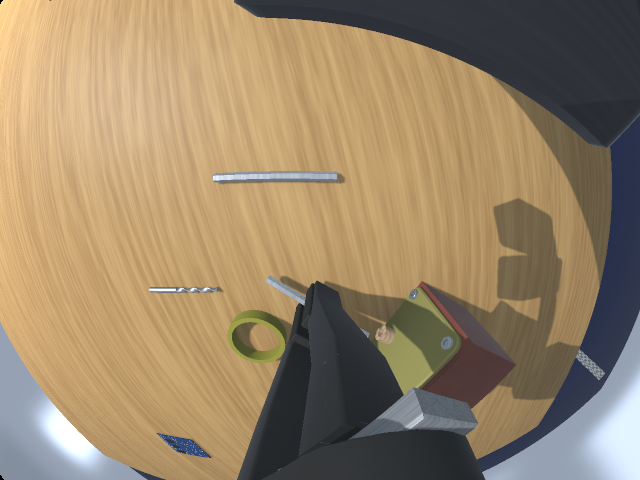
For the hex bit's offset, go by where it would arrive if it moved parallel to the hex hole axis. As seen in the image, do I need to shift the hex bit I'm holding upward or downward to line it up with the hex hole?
upward
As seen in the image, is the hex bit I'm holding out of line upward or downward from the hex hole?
downward
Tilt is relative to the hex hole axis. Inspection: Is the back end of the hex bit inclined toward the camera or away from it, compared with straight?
The back end is inclined 7° away from the camera.
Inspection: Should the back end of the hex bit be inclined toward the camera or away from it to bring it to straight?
The back end should be inclined 7° toward the camera.
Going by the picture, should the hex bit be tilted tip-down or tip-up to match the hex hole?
tip-up
